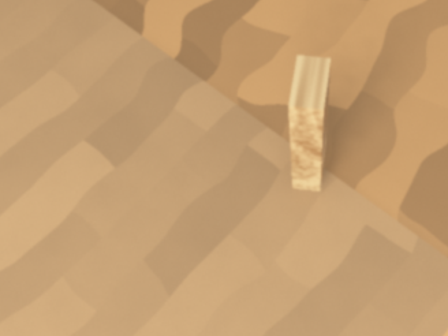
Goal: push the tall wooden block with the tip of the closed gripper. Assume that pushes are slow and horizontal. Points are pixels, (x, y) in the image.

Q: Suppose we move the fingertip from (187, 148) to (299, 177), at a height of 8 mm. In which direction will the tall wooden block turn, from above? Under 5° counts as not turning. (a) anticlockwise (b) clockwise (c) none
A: a

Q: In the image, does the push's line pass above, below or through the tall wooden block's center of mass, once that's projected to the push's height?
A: Below it
